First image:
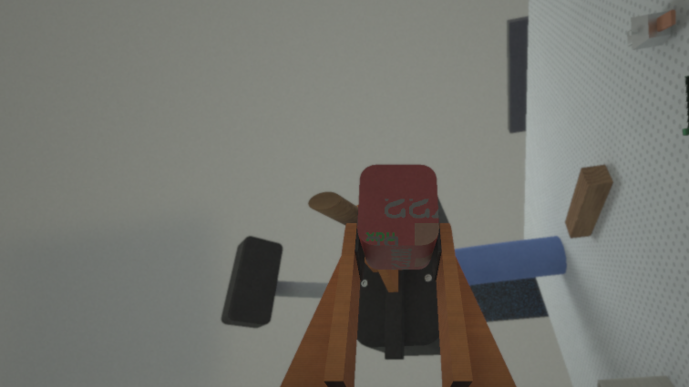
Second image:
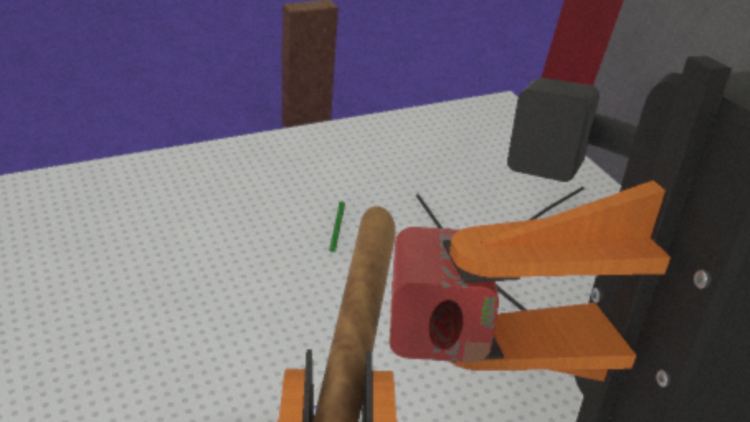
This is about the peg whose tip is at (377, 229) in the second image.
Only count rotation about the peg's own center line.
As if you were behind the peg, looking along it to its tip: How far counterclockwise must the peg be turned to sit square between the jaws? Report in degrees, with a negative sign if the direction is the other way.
-2.3

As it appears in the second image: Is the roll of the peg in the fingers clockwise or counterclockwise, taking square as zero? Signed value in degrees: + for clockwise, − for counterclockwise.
-2.3

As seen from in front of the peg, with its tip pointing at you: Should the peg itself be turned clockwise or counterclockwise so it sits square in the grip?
counterclockwise

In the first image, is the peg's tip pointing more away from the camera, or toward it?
toward
